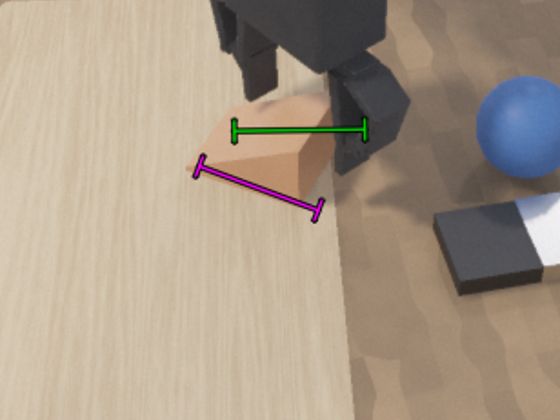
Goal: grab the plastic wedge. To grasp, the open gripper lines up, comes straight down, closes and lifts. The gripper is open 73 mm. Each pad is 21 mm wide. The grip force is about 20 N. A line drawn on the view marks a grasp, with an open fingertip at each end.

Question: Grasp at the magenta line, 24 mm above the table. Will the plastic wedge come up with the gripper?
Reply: No.
